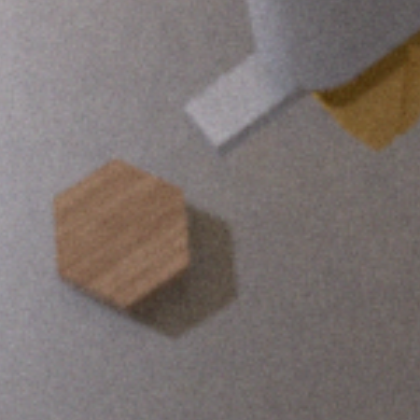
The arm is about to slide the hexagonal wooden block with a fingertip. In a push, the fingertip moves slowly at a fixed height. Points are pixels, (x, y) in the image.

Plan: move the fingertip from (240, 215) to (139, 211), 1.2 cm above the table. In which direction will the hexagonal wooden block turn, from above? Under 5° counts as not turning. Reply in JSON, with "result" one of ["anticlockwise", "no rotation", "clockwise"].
{"result": "anticlockwise"}
